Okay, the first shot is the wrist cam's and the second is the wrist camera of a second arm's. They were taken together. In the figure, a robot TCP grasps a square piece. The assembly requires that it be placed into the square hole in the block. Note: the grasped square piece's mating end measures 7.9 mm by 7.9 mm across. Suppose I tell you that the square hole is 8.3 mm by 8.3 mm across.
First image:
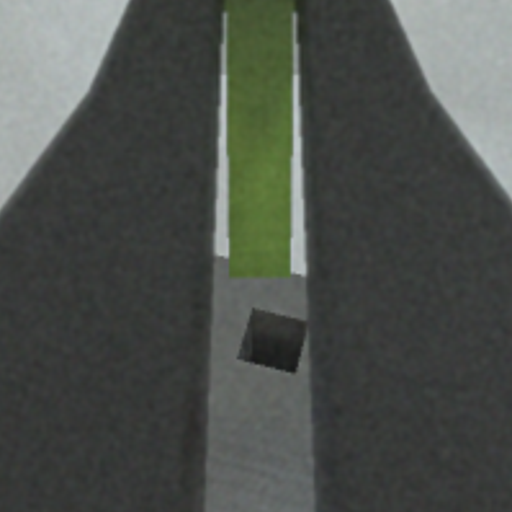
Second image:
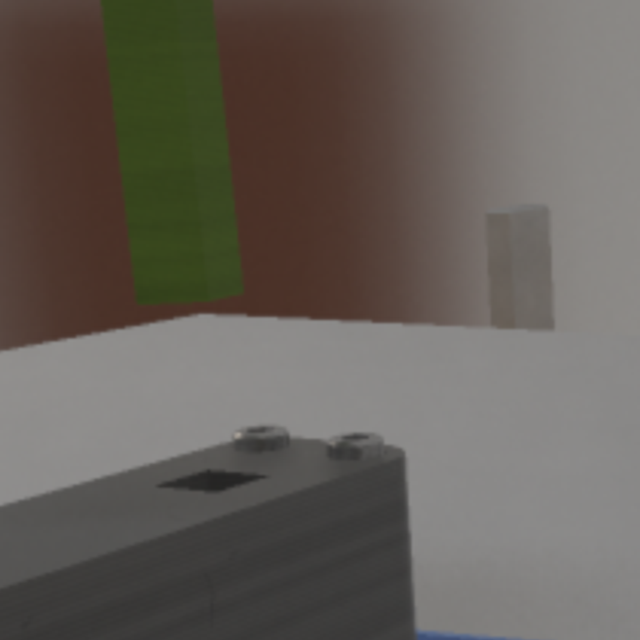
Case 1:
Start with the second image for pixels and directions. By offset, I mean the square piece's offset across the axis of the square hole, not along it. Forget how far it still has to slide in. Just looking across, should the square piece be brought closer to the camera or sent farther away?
closer
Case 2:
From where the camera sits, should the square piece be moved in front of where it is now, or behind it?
in front
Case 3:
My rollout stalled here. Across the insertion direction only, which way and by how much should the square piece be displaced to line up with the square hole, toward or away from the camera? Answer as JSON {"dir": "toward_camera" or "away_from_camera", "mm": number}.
{"dir": "toward_camera", "mm": 2.8}
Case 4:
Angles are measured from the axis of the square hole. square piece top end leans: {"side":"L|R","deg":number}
{"side":"L","deg":2}
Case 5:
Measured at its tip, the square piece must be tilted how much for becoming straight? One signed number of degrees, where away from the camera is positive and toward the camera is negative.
+2°
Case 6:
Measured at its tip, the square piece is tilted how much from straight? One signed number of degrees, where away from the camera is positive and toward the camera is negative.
-2°
